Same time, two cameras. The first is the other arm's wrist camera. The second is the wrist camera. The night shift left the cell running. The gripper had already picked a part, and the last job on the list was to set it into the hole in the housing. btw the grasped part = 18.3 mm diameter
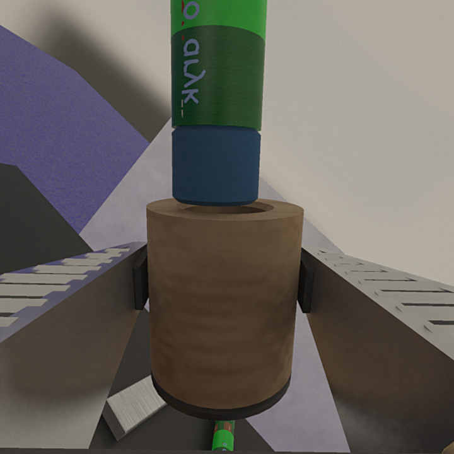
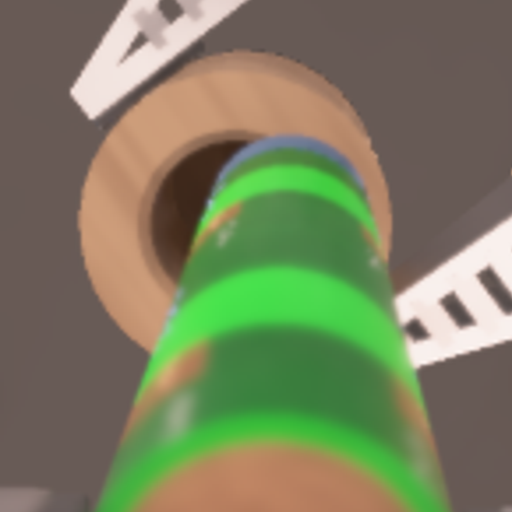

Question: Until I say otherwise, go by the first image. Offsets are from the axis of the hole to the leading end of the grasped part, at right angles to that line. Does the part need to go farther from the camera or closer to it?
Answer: Farther from the camera, by 6.2 mm.
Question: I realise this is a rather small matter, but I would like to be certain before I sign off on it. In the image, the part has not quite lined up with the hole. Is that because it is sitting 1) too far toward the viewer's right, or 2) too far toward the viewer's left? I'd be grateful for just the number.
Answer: 2
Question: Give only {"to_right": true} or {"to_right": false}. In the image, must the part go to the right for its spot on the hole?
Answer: {"to_right": true}
